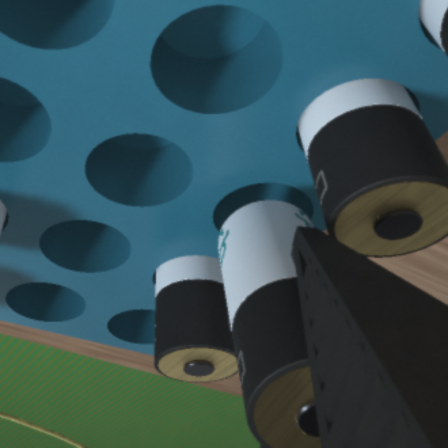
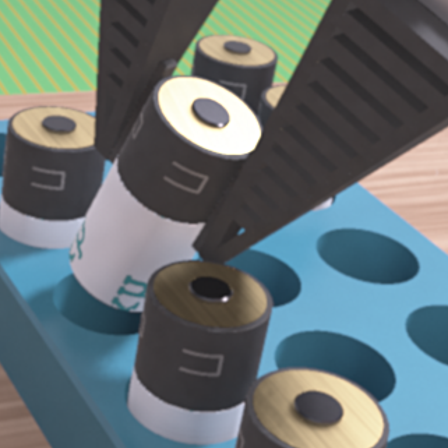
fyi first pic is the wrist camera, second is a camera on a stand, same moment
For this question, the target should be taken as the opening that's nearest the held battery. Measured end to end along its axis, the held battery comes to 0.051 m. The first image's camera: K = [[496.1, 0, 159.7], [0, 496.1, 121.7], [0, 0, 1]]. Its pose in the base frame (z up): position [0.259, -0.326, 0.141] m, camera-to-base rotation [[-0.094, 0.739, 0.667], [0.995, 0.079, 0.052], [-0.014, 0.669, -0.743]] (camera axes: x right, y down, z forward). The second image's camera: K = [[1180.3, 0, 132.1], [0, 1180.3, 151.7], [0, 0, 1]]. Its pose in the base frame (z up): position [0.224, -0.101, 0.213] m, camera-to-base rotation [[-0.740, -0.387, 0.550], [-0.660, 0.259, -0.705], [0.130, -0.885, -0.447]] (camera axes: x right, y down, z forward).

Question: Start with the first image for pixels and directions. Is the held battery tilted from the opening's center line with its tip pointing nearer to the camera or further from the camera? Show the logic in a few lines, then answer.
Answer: If it were straight, the held battery would be seen about 56° from end-on
It's seen about 37° from end-on
Its tail end leans 56 - 37 = 19° nearer to the camera, so its tip points further from the camera
Answer: Further

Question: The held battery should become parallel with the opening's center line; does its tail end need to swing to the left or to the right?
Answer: Left
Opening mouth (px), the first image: x=262, y=215
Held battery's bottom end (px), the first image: x=266, y=241
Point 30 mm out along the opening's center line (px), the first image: x=280, y=317
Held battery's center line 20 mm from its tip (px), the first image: x=282, y=293
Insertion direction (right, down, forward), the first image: [0.01, -0.67, 0.74]
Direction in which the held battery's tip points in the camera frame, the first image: [0.00, -0.38, 0.92]
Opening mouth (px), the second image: x=111, y=300
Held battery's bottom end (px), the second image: x=119, y=269
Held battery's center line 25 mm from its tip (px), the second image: x=162, y=196
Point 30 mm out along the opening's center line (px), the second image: x=127, y=191
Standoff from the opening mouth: 9.1 mm
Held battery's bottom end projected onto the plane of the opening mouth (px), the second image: x=115, y=301
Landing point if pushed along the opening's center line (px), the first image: x=261, y=213

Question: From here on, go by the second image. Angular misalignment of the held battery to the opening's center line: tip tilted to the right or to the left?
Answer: Left
